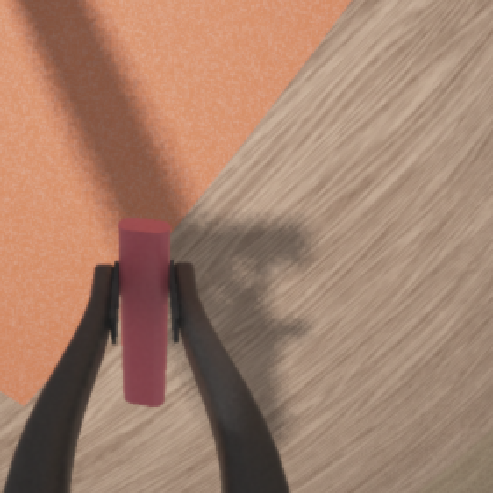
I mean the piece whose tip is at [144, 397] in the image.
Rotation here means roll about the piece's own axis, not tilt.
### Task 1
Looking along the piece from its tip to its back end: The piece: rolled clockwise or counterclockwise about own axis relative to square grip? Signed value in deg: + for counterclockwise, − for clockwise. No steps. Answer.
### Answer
+14
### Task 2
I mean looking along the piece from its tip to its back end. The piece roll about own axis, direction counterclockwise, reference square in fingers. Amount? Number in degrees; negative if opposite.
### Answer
+14
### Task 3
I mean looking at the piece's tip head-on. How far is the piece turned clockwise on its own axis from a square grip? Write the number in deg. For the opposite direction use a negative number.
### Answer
-14
